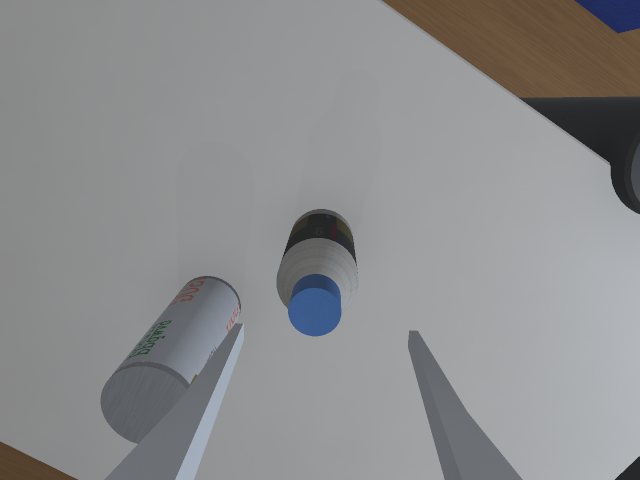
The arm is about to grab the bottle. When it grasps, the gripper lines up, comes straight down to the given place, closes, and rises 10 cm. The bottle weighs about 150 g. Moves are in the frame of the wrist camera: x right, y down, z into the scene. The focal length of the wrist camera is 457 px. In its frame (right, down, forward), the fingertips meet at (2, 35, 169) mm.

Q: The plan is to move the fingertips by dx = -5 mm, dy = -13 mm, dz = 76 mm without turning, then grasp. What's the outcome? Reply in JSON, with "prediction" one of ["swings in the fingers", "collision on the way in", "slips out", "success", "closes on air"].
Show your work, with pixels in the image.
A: Open fingertips: (258, 279) and (372, 283)
Their height above the table: 122 mm
Way in: clear.
The fingers overlap it by 10 mm from their tips.
They meet a corner or a slope.
That's too steep for friction to hold.
Answer: {"prediction": "slips out"}
